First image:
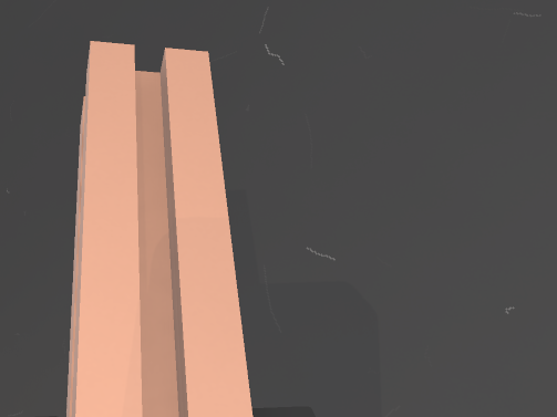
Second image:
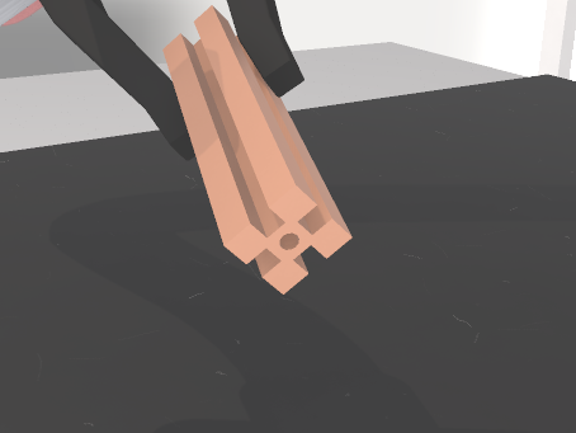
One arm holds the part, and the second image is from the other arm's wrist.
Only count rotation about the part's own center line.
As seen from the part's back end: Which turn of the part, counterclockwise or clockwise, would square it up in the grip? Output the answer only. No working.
counterclockwise

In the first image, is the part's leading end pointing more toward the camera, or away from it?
away

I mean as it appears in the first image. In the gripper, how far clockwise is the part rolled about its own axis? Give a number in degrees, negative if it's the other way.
8.0
